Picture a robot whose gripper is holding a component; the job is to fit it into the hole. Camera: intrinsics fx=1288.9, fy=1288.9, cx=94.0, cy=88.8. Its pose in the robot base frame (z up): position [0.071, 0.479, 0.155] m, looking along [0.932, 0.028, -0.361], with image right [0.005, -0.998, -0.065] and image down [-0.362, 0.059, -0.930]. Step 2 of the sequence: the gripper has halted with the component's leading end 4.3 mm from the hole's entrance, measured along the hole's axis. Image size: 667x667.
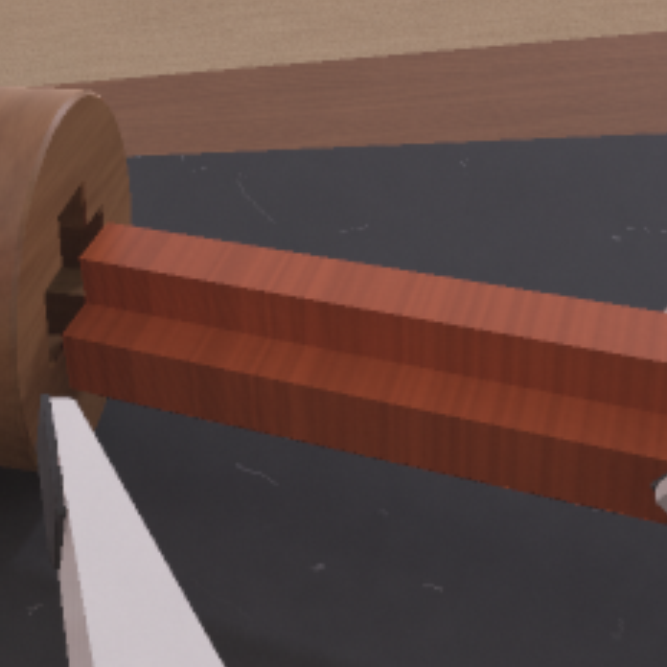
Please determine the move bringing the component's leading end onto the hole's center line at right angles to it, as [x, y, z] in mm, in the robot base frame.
[-0.2, 0.1, 5.3]
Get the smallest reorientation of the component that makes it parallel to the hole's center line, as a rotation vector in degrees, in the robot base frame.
[0, 0, 9]
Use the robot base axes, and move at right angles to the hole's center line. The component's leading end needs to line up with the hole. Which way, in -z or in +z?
+z
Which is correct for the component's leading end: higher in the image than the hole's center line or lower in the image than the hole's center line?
lower
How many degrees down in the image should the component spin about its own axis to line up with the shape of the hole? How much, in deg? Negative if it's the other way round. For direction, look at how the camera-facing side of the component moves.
-6
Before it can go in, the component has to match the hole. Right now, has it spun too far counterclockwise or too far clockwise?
counterclockwise
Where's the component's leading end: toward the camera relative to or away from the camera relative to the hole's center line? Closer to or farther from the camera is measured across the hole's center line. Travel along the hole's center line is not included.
away
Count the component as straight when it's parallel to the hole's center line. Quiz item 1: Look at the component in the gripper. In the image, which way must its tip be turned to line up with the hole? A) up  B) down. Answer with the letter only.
B
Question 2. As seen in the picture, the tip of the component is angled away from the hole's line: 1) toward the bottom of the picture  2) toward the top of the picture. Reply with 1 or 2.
2
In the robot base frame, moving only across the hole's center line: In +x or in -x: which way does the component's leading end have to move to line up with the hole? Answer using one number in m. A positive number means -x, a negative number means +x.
0.0002
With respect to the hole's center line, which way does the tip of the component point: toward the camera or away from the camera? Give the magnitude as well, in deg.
away, 8 deg
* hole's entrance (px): (77, 282)
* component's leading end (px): (103, 310)
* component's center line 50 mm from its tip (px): (382, 364)
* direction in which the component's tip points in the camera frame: [-0.90, -0.10, 0.43]
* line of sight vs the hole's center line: 73 deg
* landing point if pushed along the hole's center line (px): (80, 307)
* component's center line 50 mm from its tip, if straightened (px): (390, 339)
